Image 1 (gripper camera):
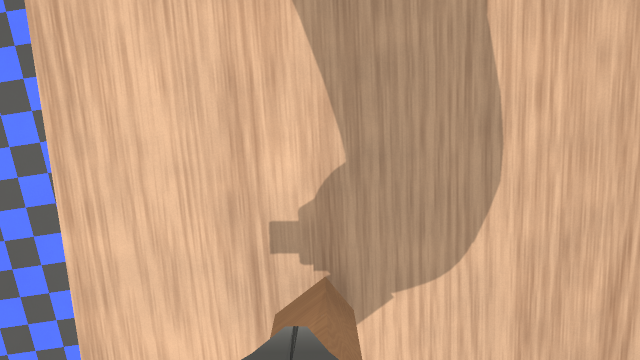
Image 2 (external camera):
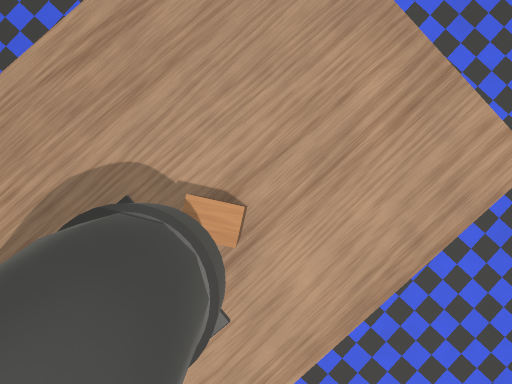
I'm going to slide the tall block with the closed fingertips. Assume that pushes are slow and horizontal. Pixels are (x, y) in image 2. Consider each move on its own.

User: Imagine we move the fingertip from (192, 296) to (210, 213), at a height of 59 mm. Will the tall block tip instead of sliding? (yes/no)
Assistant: yes

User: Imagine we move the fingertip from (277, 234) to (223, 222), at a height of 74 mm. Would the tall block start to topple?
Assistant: Yes.
